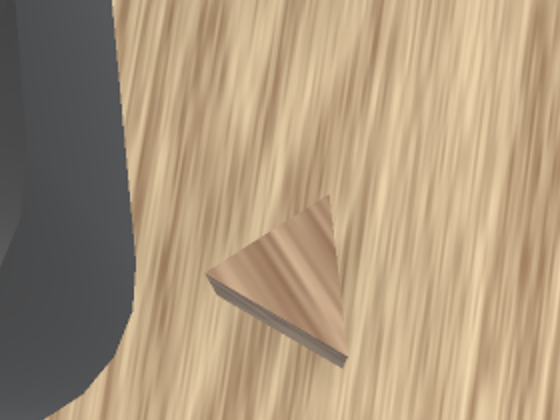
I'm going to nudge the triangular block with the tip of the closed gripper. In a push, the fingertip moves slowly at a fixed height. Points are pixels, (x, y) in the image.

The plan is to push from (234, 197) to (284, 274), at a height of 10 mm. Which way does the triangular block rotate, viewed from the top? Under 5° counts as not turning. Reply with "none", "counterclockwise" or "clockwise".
none
